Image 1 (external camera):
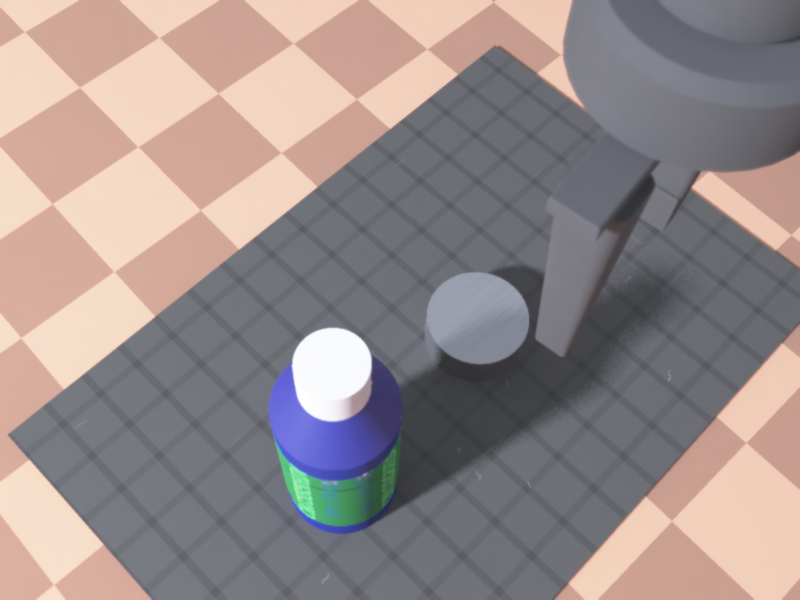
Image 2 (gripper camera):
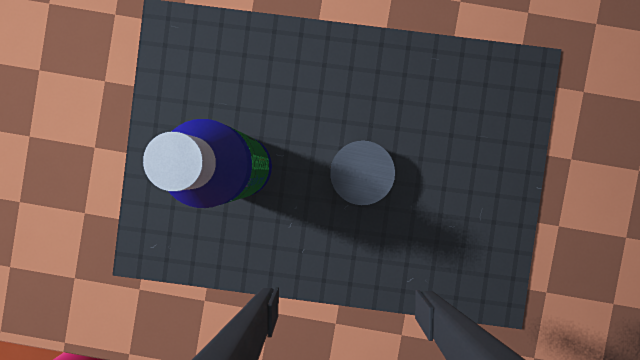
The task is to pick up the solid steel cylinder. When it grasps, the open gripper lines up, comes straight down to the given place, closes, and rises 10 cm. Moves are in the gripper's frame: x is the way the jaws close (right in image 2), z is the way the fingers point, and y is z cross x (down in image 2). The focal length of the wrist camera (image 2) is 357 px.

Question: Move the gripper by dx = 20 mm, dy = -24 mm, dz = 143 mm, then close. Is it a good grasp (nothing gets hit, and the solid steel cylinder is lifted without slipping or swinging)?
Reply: No

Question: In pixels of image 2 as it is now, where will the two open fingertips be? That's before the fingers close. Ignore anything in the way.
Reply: (326, 209) and (396, 211)

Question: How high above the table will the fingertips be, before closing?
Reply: 10 mm

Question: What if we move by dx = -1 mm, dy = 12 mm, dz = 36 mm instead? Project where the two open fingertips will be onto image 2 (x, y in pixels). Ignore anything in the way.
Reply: (284, 298) and (394, 300)

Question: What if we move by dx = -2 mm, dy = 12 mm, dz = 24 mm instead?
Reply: (280, 307) and (398, 309)

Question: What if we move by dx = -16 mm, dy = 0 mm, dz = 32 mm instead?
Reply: (255, 278) and (368, 280)

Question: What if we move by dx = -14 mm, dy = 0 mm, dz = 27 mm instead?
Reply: (258, 281) and (374, 283)

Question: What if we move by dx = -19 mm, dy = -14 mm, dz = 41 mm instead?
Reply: (254, 247) and (361, 249)

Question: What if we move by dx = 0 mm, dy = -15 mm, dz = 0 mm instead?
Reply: (279, 266) and (415, 269)

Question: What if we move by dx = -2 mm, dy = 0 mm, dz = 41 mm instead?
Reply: (284, 274) and (391, 276)

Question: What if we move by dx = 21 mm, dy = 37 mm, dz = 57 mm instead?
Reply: (327, 330) and (426, 332)
